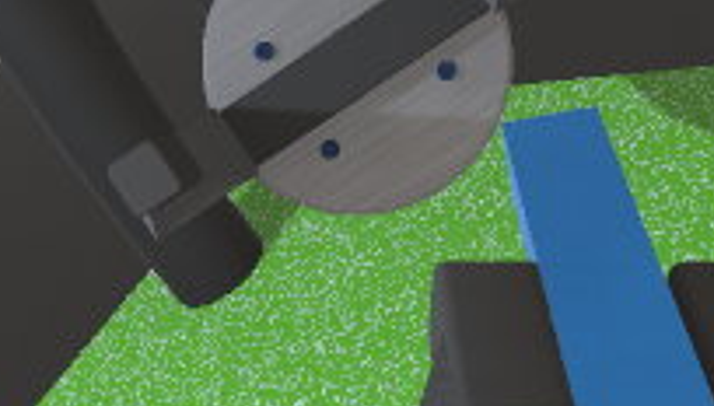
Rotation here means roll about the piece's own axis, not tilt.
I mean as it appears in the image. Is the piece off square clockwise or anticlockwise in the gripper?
Anticlockwise

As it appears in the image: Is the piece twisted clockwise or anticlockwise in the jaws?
Anticlockwise

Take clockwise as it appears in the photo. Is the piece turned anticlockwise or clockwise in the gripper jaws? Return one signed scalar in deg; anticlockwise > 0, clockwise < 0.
+12

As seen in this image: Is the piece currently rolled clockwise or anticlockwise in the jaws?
Anticlockwise
